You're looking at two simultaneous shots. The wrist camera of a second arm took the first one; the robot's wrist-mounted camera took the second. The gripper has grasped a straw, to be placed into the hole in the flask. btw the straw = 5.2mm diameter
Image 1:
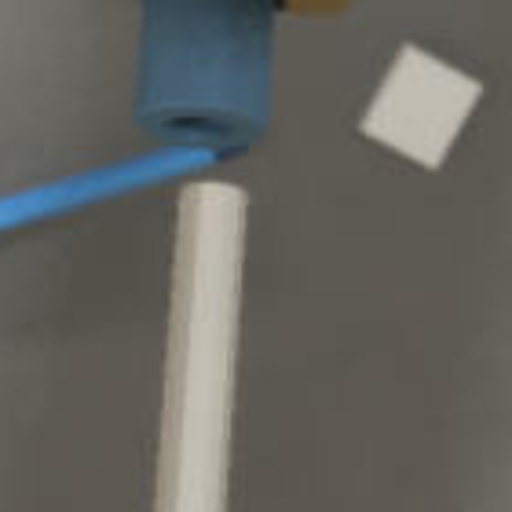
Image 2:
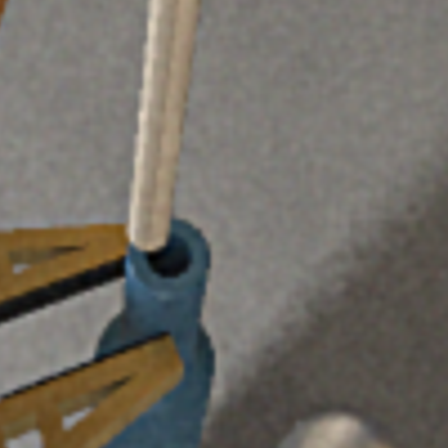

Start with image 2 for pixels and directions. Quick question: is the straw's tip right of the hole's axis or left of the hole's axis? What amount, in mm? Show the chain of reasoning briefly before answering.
Tip at (148, 231), hole at (168, 255)
Gap along the axis ≈ 6.0 mm
Pushed straight in, it lands at (146, 251)
Its miss has a component of 22.9 px left
Scale that way ≈ 7.55 px/mm
Offset = 22.9 / 7.55 = 3.0 mm
Answer: Left, 3.0 mm

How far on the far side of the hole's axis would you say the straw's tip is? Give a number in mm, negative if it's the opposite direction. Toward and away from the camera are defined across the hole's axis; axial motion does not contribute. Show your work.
Image 2: tip at (148, 231), hole at (168, 255)
Image 1: tip at (213, 192), hole at (199, 129)
Let g be the gap along the axis, d the offset away from image 2's camera, and s the offset to the right in image 2
s ≈ -3.0 mm
In image 2 it looks 2.6 mm out along the axis: 0.42 g + 0.91 d + 0.02 s = 2.6
In image 1 it looks 4.9 mm out along the axis: 0.95 g + 0.15 d + 0.28 s = 4.9
Solving: g = 6.0 mm, d = 0.1 mm
Answer: 0.1

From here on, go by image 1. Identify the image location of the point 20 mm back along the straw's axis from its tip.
(195, 443)

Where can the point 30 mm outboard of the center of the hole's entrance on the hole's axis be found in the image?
(171, 495)

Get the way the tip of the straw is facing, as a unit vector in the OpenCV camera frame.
[0.07, -0.98, 0.17]

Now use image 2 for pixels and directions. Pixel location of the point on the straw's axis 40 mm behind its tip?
(167, 68)

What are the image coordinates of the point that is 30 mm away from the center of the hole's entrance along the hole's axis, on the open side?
(183, 144)

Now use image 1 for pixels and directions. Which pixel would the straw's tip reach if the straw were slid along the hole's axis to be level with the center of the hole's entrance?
(218, 120)
